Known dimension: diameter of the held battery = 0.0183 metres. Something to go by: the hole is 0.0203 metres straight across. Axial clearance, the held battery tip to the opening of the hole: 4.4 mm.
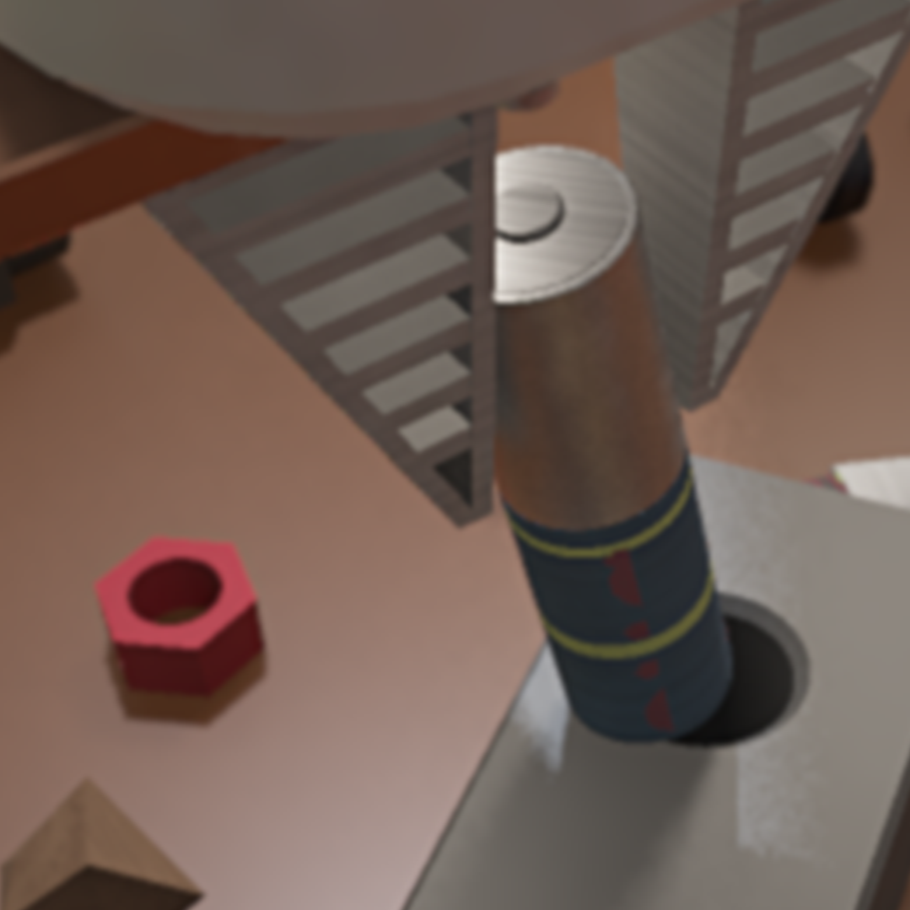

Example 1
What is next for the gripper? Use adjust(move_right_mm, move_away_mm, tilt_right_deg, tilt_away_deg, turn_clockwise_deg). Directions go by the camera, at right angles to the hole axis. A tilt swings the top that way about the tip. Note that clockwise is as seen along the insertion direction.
adjust(6.1, 5.2, 9, 6, 0)
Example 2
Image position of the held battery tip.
(647, 674)
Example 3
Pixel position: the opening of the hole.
(703, 667)
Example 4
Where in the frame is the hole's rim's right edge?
(796, 670)
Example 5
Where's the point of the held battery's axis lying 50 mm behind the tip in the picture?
(561, 348)
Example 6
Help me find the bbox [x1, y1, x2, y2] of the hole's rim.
[612, 600, 795, 738]
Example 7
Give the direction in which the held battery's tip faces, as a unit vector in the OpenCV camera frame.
[0.17, 0.57, 0.80]
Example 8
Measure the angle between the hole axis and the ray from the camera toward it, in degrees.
42°
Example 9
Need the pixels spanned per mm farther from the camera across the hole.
6.8
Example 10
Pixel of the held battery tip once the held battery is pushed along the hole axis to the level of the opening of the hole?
(646, 701)
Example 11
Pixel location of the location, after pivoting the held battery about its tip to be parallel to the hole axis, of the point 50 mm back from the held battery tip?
(653, 302)
